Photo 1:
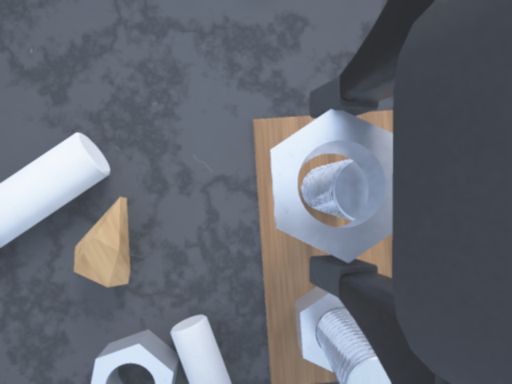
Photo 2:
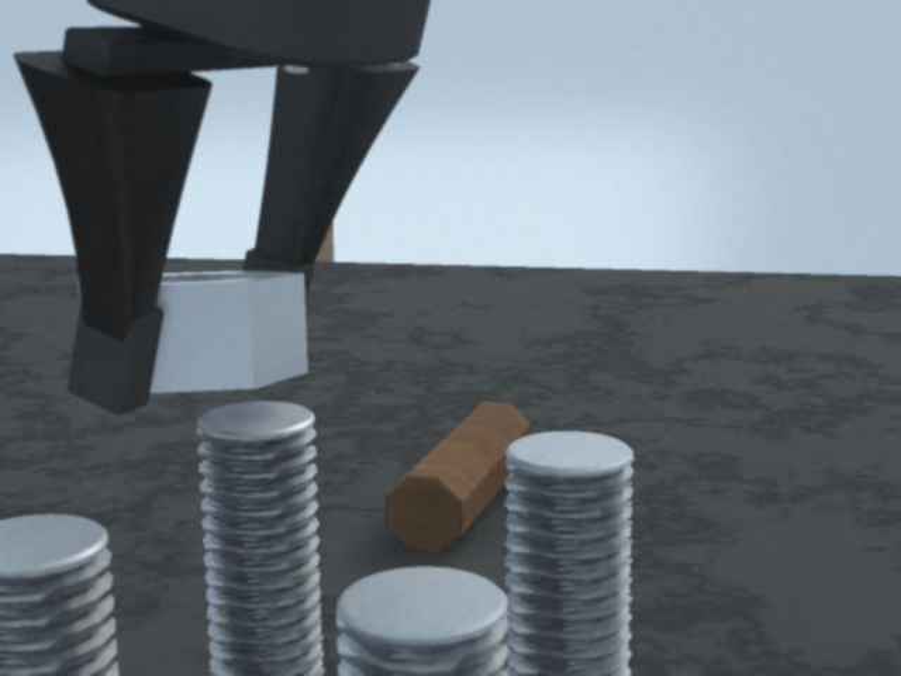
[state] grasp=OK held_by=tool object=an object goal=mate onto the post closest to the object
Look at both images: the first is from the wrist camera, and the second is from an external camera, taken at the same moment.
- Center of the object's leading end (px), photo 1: (330, 190)
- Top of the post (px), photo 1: (365, 189)
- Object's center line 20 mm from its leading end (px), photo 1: (341, 183)
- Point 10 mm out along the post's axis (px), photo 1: (375, 189)
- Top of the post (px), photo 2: (256, 416)
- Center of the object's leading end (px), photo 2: (197, 379)
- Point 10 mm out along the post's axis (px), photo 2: (253, 367)
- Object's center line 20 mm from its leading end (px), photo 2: (192, 279)
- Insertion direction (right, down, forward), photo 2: [0.01, 0.97, 0.23]
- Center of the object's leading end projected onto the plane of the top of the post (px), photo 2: (198, 409)
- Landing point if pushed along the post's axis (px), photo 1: (327, 190)
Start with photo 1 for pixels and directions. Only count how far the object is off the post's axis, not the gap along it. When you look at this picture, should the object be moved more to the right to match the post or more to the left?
right
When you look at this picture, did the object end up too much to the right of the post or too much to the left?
left
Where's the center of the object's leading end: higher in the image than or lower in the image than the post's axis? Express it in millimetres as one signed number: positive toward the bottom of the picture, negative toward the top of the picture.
0.1
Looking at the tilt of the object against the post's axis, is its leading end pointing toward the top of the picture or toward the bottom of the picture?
Down
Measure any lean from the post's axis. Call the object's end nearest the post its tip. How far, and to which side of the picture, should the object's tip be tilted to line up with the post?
4° to the left
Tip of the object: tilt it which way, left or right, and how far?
4° to the left
